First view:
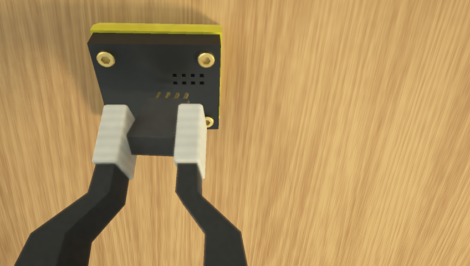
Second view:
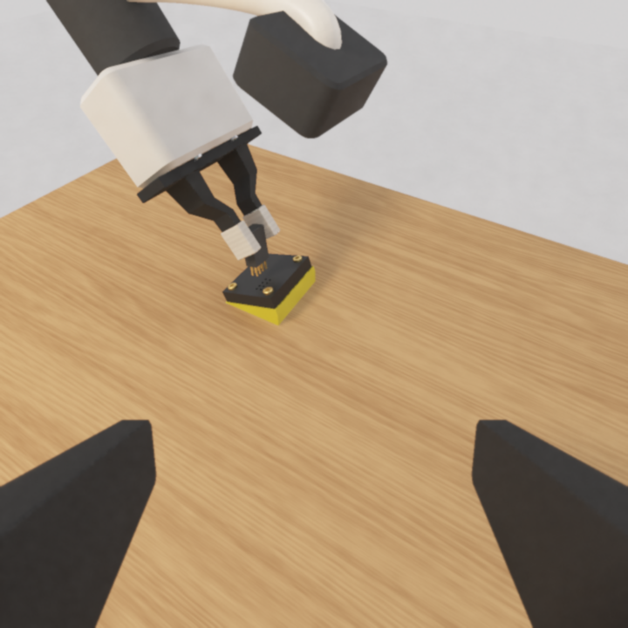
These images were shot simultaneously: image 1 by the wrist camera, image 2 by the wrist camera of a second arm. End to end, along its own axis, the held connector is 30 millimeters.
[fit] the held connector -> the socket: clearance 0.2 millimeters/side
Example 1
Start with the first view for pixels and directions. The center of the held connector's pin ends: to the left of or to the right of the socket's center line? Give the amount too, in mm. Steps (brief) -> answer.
Tip at (174, 97), socket at (188, 79)
Gap along the axis ≈ 5.4 mm
Pushed straight in, it lands at (174, 89)
Its miss has a component of 12.7 px left
Scale that way ≈ 2.56 px/mm
Offset = 12.7 / 2.56 = 5.0 mm
So: left, 5.0 mm

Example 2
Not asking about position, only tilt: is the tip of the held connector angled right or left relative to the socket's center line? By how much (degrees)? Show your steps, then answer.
Tip at (174, 97)
30 mm back along its center line: (152, 146)
If it were straight, that would be at (168, 153)
The difference has a component of 16.9 px left
At about 3.24 px/mm, that's 16.9 / 3.24 = 5.2 mm
Its back end leans asin(5.2 / 30) = 10° that way, so its tip points right
So: right, 10°

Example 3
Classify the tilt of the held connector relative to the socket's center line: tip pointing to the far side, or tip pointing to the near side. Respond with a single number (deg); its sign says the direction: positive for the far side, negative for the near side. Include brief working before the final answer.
Tip at (174, 97)
30 mm back along its center line: (152, 146)
If it were straight, that would be at (168, 153)
The difference has a component of 4.8 px to the near side
At about 2.21 px/mm, that's 4.8 / 2.21 = 2.2 mm
Its back end leans asin(2.2 / 30) = 4° that way, so its tip points to the far side
So: 4

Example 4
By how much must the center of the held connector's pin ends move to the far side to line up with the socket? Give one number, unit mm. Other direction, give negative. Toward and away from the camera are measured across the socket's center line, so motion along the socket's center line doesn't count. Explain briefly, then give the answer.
The first view: tip at (174, 97), socket at (188, 79)
The second view: tip at (259, 271), socket at (263, 284)
Let g be the gap along the axis, d the offset away from the first view's camera, and s the offset to the right in the first view
s ≈ -5.0 mm
In the first view it looks 7.2 mm out along the axis: 0.55 g + 0.84 d + 0.03 s = 7.2
In the second view it looks 8.2 mm out along the axis: 0.87 g + 0.4 d - 0.29 s = 8.2
Solving: g = 5.3 mm, d = 5.3 mm
So: -5.3

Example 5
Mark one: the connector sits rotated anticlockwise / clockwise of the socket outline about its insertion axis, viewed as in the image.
anticlockwise

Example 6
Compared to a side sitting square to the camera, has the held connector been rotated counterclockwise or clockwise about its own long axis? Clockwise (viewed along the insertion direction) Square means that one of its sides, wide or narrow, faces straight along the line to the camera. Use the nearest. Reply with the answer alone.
counterclockwise

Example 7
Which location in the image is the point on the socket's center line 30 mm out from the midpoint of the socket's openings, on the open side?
(185, 130)

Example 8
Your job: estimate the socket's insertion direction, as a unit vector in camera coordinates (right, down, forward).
[-0.08, -0.68, 0.73]

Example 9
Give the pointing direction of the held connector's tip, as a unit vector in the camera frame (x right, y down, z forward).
[0.08, -0.60, 0.80]

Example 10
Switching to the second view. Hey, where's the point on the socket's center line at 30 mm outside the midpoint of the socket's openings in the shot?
(247, 244)

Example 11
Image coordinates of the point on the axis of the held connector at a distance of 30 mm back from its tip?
(251, 228)

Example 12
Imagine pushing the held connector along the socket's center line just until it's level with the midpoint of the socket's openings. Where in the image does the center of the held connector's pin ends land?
(262, 278)
